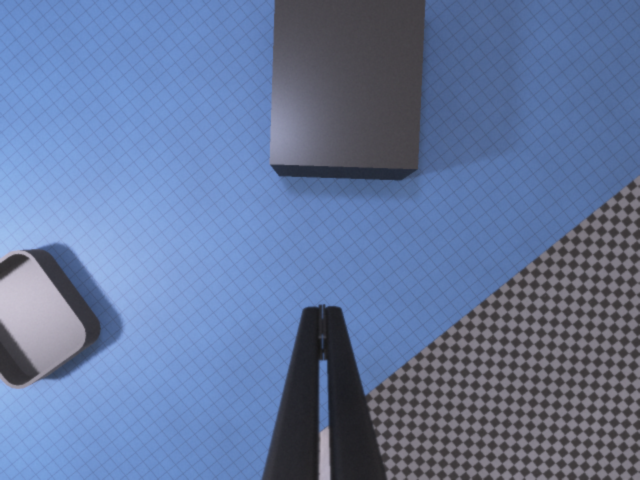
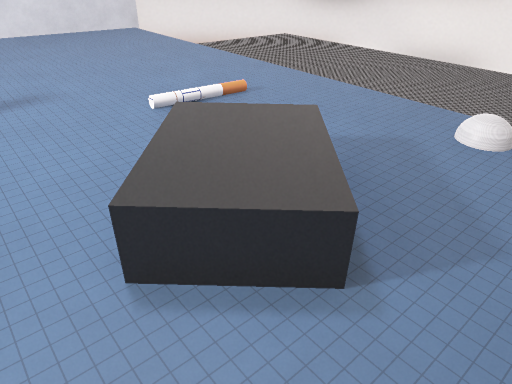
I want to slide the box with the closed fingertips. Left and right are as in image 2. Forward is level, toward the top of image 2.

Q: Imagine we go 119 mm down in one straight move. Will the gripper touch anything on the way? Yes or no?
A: No
